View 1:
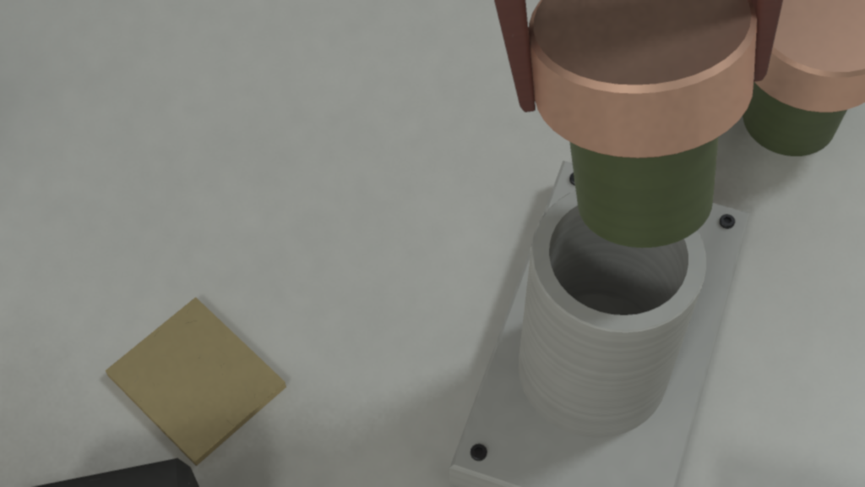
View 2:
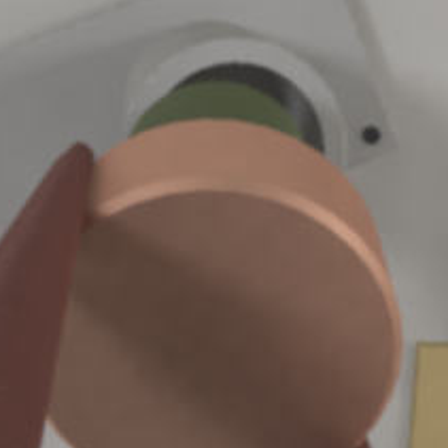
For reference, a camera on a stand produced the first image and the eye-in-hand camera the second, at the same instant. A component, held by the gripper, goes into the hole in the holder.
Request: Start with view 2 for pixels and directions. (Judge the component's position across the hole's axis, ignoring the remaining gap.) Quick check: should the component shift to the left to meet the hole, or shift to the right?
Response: It should shift to the right.
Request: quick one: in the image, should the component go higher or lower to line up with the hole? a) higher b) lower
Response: b
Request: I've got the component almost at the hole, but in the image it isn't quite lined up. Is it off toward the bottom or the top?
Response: top
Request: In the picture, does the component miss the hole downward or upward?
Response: It misses upward in the picture.
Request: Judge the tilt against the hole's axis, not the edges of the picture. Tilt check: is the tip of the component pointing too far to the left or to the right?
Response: right
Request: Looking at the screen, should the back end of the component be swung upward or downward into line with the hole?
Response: upward
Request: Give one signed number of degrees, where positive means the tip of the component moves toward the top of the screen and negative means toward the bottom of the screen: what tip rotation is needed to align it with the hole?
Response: -14
